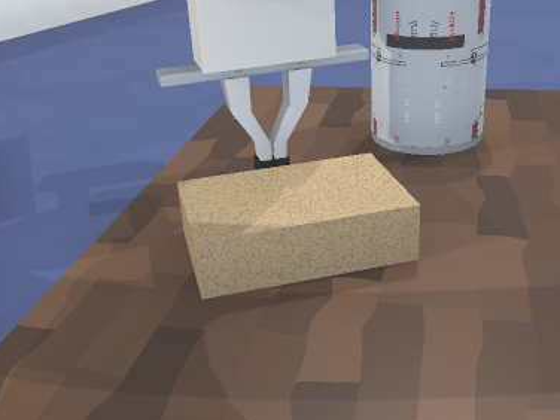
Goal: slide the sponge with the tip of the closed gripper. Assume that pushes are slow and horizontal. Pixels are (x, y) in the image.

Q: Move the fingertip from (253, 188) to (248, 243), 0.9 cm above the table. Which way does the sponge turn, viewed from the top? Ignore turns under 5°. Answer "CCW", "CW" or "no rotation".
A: CCW
